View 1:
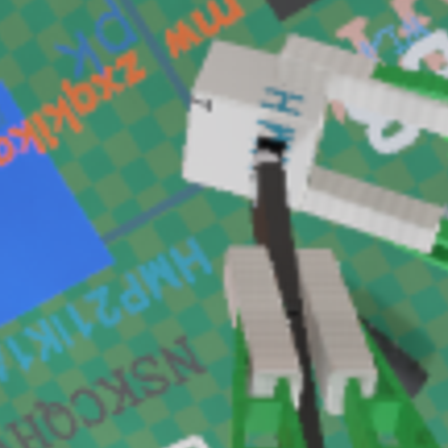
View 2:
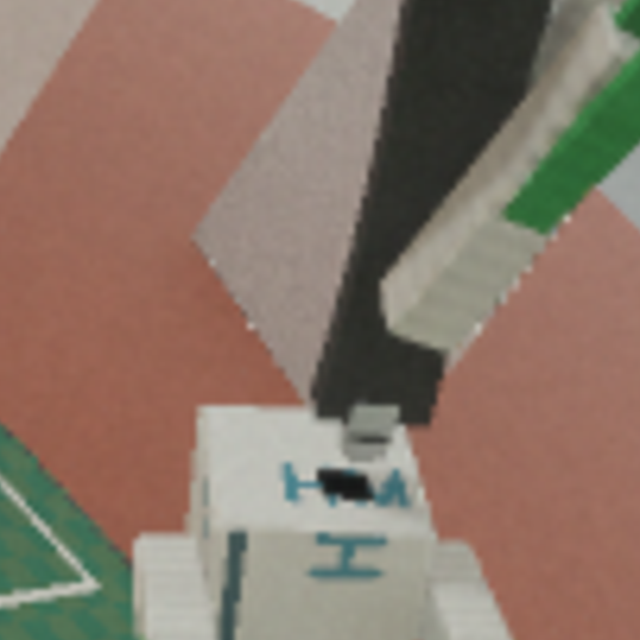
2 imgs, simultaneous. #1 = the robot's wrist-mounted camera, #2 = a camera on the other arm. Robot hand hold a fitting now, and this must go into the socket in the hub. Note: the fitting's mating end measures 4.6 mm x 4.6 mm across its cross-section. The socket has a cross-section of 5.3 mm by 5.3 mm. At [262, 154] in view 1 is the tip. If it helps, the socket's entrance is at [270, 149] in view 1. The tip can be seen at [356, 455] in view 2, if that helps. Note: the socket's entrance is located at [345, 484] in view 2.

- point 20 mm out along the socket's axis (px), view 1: [243, 225]
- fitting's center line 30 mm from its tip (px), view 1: [279, 284]
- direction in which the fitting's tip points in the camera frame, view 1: [-0.01, -0.74, 0.67]
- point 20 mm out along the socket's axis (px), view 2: [370, 313]
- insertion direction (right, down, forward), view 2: [-0.03, 0.83, 0.55]
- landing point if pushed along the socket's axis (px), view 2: [353, 480]
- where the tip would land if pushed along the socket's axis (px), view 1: [266, 143]

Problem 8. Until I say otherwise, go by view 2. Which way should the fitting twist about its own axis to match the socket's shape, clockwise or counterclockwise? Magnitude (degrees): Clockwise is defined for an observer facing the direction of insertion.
Can't tell exactly from this view: somewhere between 8° clockwise and 30° counterclockwise. I'd look again from closer, or from another side.

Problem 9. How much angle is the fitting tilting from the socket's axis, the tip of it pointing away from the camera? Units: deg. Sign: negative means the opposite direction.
19

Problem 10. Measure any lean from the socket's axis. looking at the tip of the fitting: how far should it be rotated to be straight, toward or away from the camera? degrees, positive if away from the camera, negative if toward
-19°

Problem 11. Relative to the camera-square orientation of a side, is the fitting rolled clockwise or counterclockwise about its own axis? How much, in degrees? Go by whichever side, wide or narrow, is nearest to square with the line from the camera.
Hard to tell from this view: somewhere between 2° clockwise and 60° counterclockwise. I'd look again from closer, or from another side.

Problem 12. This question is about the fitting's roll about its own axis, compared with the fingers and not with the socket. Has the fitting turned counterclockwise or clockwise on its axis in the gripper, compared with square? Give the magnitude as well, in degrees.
Can't tell exactly from this view: probably between 28° clockwise and 11° counterclockwise. A closer look or another angle would help.

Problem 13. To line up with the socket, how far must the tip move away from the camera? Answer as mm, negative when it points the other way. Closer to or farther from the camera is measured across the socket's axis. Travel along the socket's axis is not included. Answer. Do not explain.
-1.1

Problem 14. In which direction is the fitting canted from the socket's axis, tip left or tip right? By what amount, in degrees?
left, 4°

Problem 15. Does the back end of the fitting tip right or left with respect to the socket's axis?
right
